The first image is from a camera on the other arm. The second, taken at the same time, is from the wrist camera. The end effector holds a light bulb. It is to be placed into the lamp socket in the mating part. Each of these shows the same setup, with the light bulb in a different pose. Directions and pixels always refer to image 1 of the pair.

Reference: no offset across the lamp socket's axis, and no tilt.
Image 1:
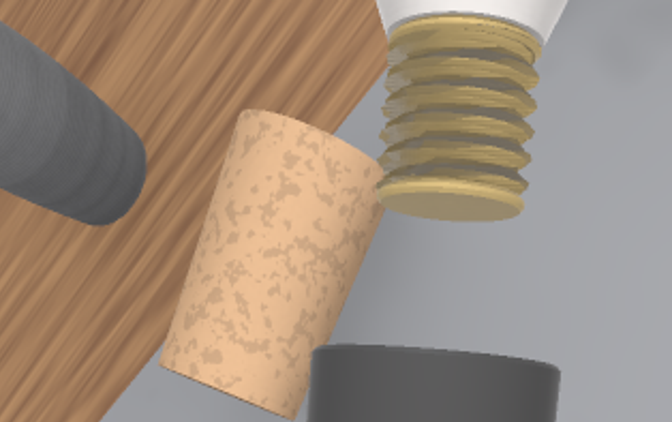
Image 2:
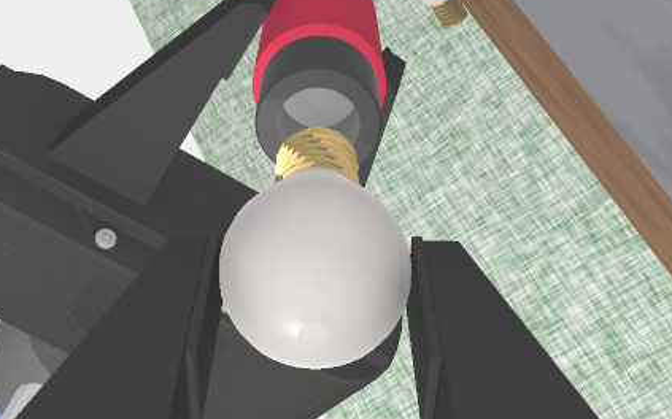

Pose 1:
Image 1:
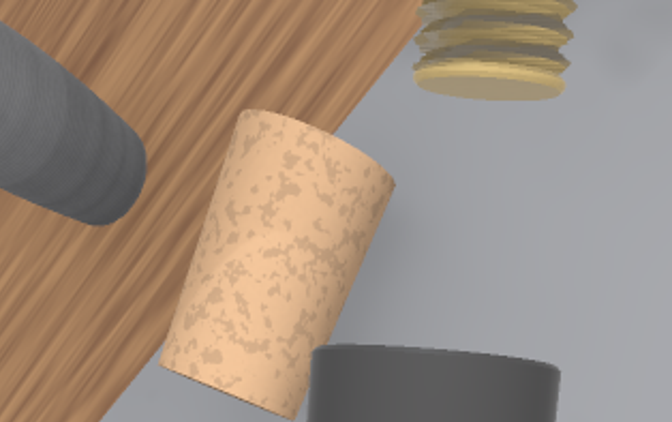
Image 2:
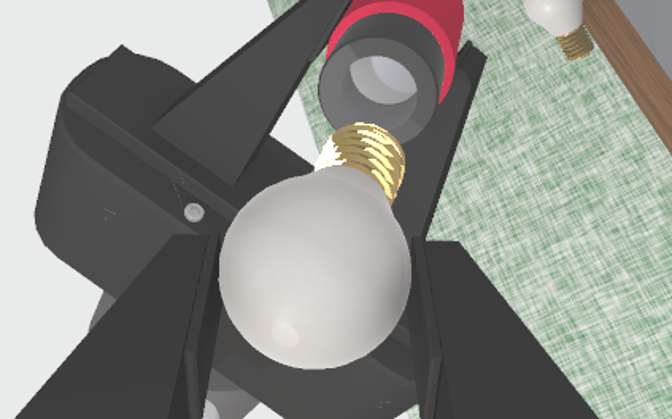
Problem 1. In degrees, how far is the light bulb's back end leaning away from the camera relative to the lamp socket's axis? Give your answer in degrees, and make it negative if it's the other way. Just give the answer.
-8
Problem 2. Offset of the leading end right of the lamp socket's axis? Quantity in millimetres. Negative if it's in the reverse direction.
2.1
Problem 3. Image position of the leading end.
(488, 89)

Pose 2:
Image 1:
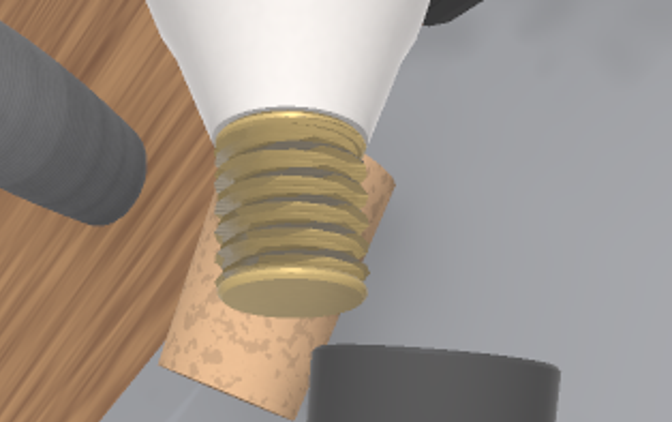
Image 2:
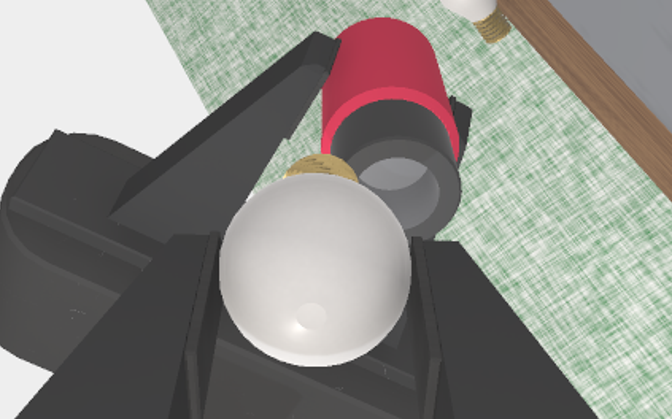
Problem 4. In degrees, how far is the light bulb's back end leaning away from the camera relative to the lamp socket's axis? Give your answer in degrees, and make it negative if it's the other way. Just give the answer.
9
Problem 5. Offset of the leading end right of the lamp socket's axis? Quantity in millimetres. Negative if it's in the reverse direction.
-11.5
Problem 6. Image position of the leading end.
(292, 299)

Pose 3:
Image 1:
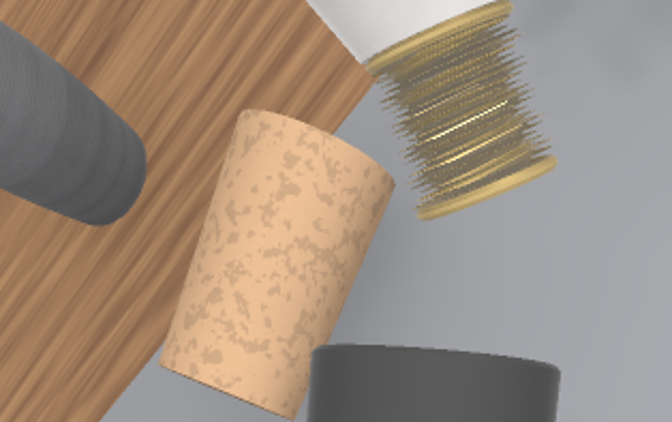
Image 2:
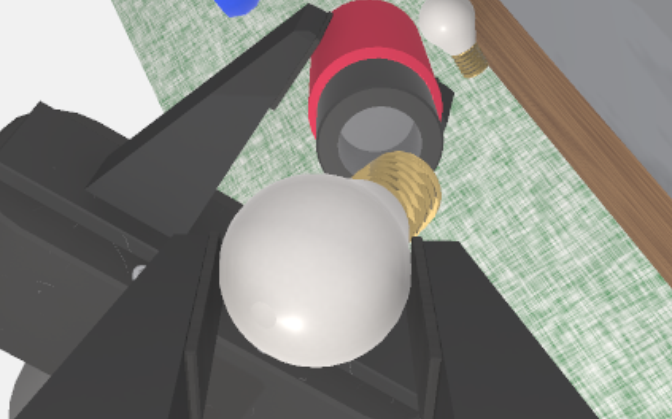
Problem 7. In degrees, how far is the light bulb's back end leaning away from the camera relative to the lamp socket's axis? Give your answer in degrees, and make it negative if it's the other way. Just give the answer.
-15
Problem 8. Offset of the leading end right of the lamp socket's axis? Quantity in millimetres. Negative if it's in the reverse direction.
2.9
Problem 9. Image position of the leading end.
(488, 194)

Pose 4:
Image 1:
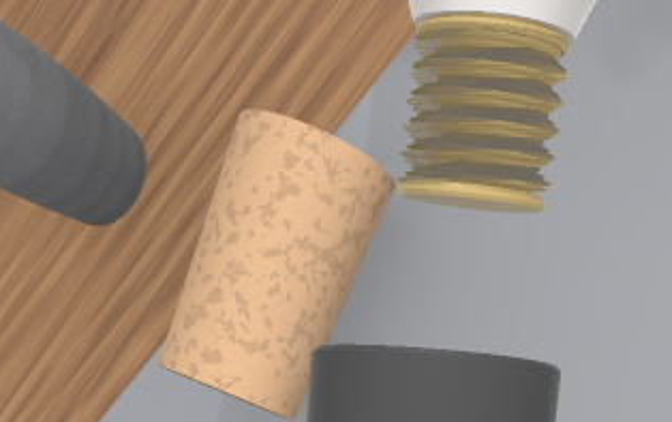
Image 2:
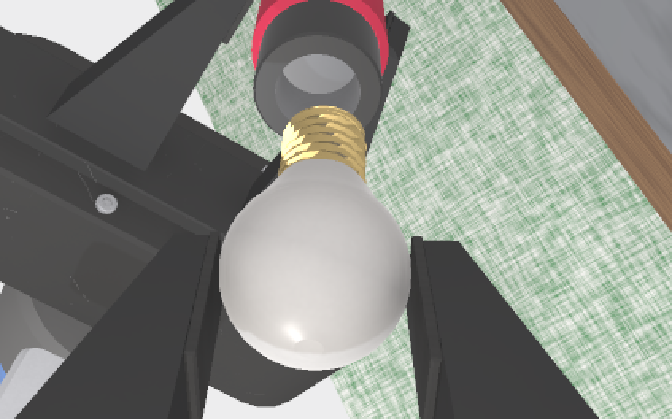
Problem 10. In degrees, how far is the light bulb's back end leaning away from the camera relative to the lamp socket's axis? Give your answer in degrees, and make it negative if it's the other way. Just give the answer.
-7
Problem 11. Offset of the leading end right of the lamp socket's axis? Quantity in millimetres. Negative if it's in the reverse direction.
1.6
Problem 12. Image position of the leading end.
(470, 203)

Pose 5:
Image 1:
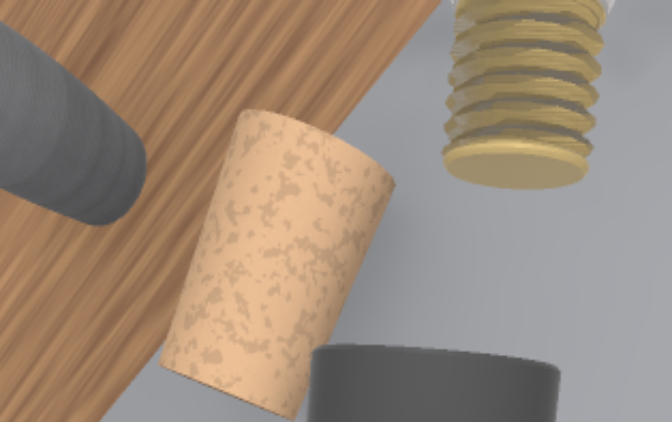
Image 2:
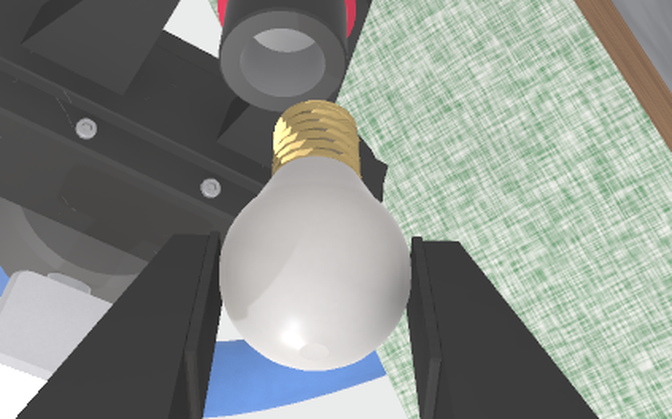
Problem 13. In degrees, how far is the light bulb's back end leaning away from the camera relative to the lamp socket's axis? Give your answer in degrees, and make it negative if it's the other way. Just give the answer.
1
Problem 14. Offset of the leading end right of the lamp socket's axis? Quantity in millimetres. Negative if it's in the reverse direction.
4.8
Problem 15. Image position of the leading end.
(514, 172)
